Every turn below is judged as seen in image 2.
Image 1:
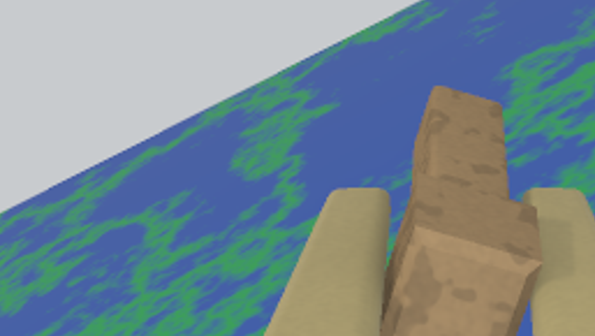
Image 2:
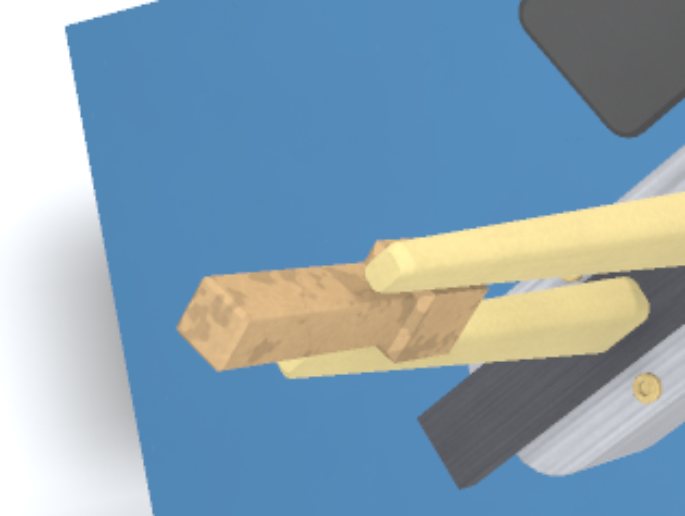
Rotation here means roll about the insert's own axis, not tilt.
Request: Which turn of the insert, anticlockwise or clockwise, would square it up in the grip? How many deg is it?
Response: clockwise, 17.4°
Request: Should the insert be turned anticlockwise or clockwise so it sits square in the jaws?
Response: clockwise
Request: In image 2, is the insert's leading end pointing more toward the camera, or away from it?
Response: toward
